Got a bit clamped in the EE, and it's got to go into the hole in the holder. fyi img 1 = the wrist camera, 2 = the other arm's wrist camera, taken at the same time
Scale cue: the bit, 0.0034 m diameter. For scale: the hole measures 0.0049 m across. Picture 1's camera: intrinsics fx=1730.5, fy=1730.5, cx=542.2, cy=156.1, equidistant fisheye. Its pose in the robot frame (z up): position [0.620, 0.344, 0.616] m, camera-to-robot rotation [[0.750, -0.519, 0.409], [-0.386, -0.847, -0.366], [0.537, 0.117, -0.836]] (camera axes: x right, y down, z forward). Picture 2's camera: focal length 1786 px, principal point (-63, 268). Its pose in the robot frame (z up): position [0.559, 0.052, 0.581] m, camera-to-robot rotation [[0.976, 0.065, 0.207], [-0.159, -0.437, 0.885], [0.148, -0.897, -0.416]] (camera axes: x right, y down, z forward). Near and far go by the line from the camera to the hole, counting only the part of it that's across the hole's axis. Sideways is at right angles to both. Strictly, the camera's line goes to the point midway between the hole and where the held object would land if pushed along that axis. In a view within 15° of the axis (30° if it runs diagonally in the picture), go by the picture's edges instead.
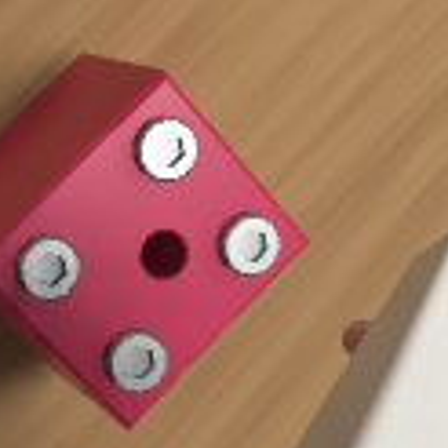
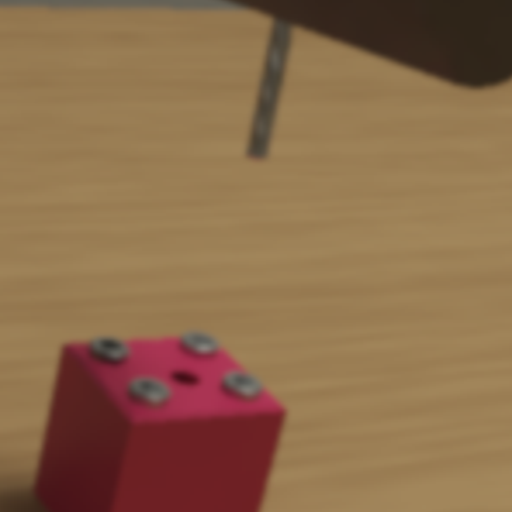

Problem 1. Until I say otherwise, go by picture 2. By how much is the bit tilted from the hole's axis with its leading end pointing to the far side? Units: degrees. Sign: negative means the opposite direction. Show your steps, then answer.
Leading end at (256, 158)
10 mm back along its center line: (269, 92)
If it were straight, that would be at (271, 95)
The difference has a component of 3.8 px to the far side
At about 2.02 px/mm, that's 3.8 / 2.02 = 1.9 mm
Its back end leans asin(1.9 / 10) = 11° that way, so its leading end points to the near side
Final answer: -11

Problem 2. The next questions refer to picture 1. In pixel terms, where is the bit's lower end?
(360, 340)

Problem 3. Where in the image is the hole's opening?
(164, 255)

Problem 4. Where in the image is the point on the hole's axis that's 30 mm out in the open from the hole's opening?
(284, 314)

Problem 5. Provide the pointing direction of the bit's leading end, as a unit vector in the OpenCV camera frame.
[-0.48, 0.06, 0.87]

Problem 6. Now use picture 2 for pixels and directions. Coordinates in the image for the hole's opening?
(184, 377)

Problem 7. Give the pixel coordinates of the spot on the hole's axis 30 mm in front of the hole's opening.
(225, 205)

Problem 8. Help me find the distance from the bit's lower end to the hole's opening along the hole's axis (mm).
38.7 mm

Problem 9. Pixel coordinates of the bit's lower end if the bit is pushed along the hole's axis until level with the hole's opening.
(201, 384)

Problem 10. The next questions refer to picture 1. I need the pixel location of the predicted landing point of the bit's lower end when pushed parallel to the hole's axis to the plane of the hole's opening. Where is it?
(190, 260)

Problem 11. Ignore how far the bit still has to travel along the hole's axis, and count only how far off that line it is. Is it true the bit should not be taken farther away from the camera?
Yes
